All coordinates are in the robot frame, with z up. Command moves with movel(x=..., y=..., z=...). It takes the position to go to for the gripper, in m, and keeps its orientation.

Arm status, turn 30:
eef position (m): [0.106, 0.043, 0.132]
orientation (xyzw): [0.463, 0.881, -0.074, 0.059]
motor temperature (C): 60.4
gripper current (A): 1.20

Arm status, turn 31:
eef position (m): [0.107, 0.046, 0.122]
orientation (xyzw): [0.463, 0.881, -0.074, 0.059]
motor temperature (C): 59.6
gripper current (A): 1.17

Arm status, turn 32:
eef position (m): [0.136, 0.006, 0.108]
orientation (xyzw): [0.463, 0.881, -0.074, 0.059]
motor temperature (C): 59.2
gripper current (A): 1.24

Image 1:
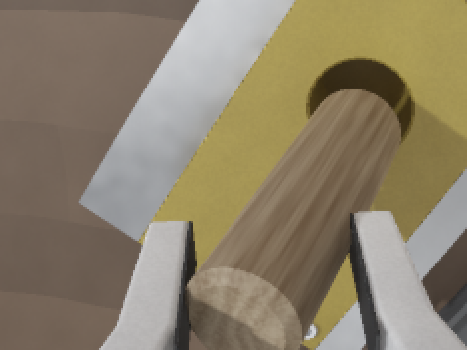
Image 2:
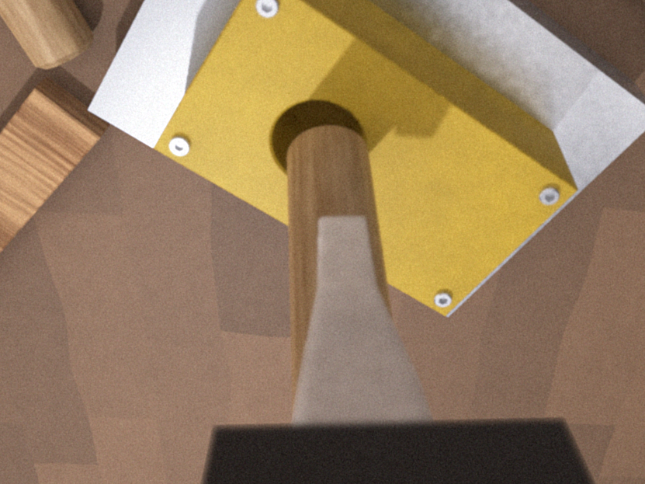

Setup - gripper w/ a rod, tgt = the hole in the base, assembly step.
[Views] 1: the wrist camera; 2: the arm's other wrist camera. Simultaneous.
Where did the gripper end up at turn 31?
[0.107, 0.046, 0.122]
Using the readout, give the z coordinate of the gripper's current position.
0.108
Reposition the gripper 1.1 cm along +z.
movel(x=0.136, y=0.006, z=0.119)
